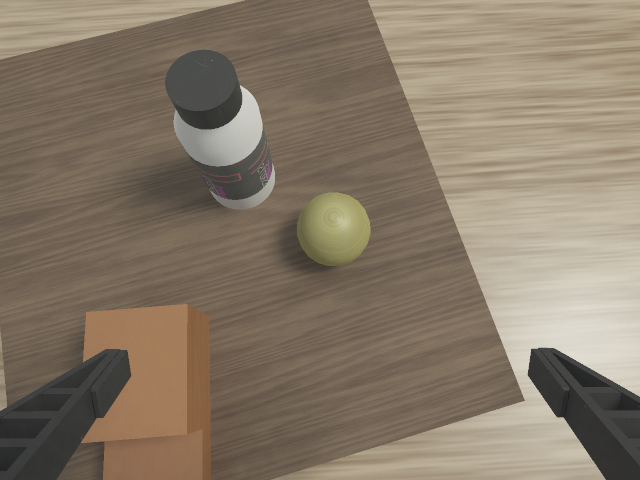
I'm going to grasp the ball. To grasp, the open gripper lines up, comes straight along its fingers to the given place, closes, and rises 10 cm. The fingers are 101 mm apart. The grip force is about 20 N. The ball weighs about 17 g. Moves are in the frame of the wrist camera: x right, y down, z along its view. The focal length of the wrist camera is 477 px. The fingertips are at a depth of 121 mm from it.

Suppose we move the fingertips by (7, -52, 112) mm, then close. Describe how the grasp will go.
It slips out as the fingers close.
